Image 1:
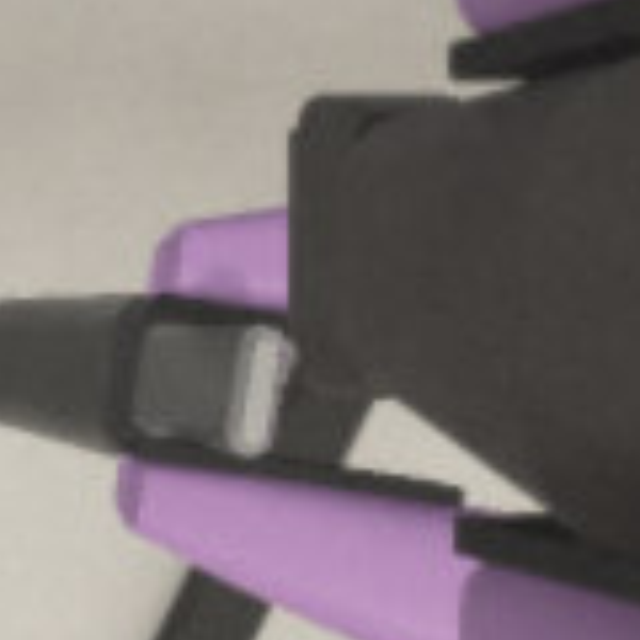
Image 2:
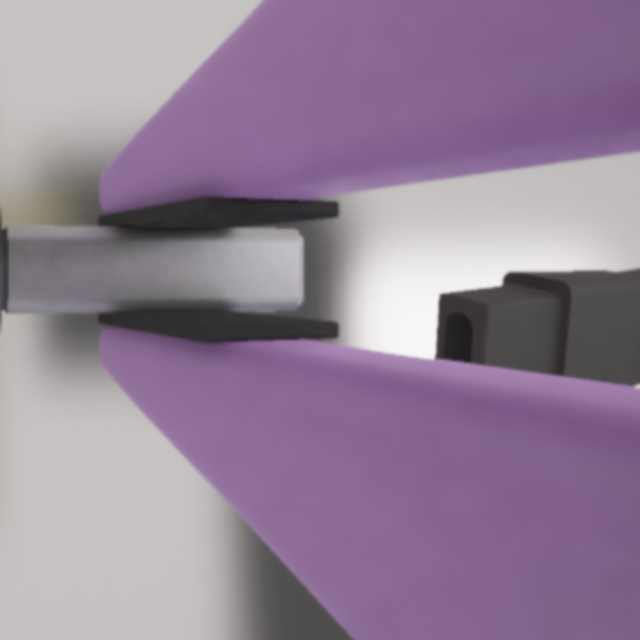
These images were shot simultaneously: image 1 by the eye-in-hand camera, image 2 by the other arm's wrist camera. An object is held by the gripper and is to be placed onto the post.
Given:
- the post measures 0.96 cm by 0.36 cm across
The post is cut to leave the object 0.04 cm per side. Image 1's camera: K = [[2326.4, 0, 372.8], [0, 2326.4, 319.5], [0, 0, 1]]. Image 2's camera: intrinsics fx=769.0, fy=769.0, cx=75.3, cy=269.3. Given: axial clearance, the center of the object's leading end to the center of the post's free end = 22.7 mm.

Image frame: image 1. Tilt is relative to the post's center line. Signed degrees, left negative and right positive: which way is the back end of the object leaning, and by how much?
-8°

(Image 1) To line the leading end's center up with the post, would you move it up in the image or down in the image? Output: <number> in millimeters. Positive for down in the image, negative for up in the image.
10.5

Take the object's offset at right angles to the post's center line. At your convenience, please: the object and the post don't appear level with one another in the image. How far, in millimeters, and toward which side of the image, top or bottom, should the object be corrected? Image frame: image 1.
Toward the bottom, 10.5 mm

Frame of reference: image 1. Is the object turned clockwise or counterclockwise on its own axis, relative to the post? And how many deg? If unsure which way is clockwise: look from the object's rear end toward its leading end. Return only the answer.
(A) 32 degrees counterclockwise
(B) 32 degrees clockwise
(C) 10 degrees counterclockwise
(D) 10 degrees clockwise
C

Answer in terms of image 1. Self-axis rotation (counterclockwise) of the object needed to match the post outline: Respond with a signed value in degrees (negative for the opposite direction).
-10

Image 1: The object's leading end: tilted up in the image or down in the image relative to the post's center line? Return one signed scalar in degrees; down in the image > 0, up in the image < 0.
-4

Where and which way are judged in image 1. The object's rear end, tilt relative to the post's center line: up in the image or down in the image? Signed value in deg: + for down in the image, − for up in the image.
4
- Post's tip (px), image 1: (260, 391)
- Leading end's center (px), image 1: (350, 236)
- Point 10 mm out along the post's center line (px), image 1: (297, 396)
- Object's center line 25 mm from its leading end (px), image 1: (425, 252)
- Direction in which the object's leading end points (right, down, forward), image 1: [-0.17, -0.07, 0.98]
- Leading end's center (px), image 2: (457, 351)
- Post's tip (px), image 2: (299, 269)
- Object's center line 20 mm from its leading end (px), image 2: (572, 333)
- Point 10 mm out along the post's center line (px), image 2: (375, 269)
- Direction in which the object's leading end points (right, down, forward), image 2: [-0.94, 0.09, -0.33]
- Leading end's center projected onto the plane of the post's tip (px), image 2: (291, 356)
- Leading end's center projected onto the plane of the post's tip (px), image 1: (258, 246)

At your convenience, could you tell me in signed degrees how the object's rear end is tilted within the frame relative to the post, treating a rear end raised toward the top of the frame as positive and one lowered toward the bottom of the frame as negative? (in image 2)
+5°
